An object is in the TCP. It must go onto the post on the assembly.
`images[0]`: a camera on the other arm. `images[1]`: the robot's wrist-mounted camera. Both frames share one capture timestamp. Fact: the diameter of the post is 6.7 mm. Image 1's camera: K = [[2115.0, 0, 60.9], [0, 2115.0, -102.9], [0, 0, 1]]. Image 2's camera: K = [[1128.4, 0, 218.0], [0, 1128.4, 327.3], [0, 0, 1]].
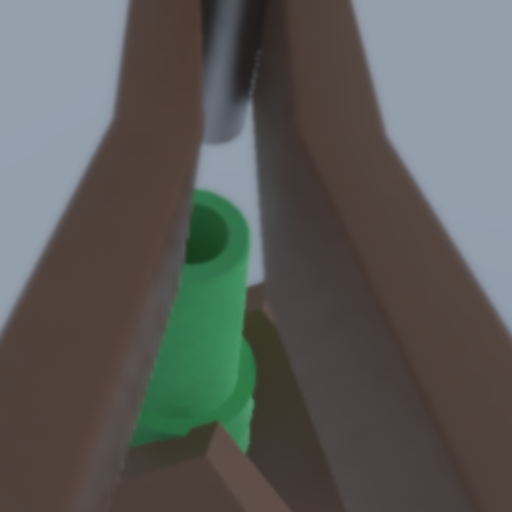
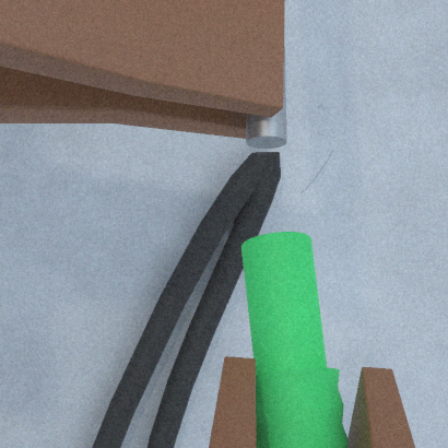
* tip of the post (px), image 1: (207, 117)
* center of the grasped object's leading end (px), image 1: (190, 233)
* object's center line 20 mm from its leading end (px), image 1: (181, 356)
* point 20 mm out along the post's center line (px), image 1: (182, 266)
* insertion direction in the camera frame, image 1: [0.07, -0.77, -0.64]
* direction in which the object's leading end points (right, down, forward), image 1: [0.00, -0.73, -0.69]
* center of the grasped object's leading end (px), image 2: (276, 241)
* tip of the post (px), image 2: (266, 142)
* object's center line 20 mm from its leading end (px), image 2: (290, 362)
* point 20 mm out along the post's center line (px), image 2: (268, 262)
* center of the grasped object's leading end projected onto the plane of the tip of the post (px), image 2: (274, 142)
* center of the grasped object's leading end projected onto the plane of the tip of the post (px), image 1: (211, 108)

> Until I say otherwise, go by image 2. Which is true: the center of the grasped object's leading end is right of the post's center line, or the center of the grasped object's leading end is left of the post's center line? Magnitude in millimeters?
1.2 mm right

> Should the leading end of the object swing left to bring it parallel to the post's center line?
no

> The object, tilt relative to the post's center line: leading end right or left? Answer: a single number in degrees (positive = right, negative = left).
-5.2

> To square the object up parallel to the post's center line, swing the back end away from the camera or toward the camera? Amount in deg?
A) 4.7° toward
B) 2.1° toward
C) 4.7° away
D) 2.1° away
D

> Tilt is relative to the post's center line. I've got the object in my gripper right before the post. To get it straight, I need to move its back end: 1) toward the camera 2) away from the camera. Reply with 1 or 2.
2

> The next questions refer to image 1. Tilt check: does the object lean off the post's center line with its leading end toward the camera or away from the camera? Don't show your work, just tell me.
toward

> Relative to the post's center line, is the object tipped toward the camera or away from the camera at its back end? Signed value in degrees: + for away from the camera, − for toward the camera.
4.5
